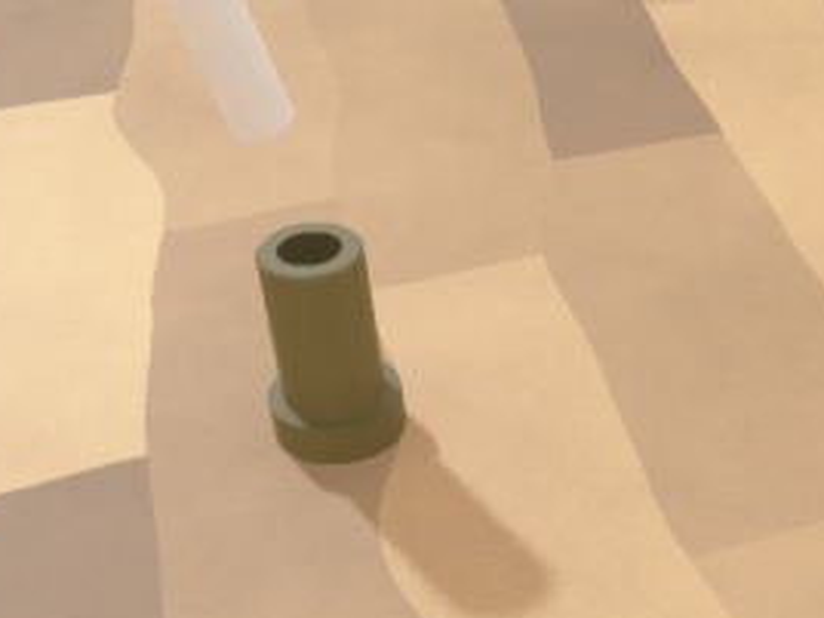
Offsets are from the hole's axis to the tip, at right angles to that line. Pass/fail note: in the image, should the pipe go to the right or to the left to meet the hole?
To the right
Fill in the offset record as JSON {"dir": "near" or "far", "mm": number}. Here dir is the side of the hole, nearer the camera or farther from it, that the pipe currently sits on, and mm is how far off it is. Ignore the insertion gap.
{"dir": "near", "mm": 3.2}
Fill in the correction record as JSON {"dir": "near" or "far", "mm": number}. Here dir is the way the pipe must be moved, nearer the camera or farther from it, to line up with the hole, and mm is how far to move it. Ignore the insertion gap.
{"dir": "far", "mm": 3.2}
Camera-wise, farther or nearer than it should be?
Nearer
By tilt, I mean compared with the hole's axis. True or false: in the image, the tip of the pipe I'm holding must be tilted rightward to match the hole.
False
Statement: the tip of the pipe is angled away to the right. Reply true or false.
true
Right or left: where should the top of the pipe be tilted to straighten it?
right
